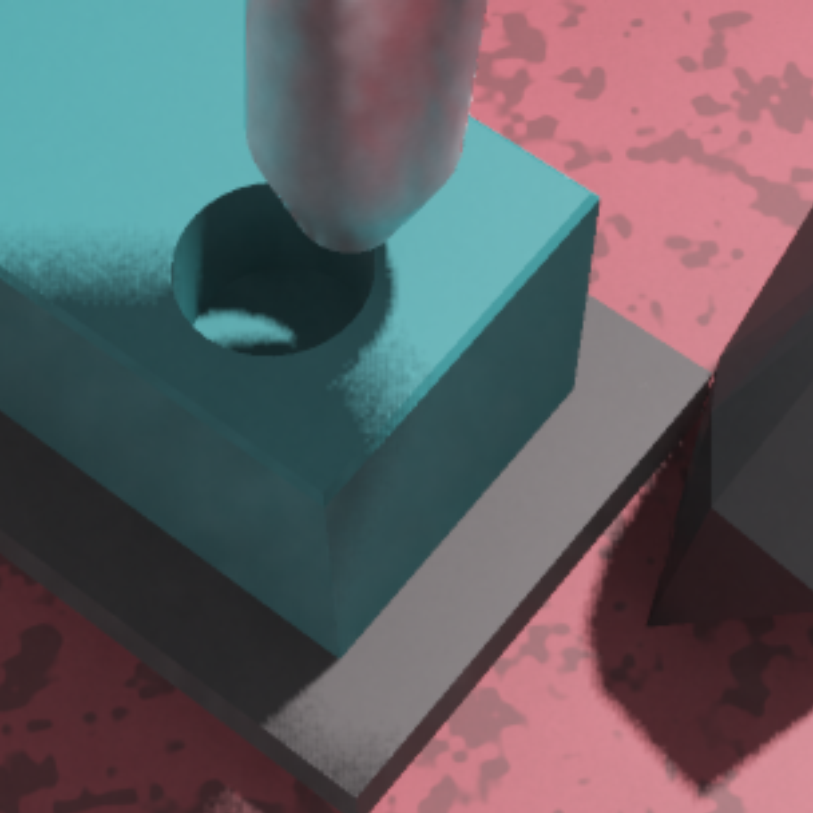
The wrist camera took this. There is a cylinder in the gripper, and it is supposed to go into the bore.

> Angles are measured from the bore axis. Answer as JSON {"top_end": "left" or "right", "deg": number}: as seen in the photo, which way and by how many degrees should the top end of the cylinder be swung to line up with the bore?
{"top_end": "left", "deg": 5}
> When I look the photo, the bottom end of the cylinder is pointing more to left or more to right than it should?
left
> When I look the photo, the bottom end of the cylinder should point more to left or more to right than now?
right
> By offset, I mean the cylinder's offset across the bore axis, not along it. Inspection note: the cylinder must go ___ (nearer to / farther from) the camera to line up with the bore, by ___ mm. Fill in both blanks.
Nearer to, 3 mm
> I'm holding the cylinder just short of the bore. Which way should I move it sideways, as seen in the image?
Left.
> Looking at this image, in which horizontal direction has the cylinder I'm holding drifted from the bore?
To the right.
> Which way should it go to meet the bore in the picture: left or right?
Left
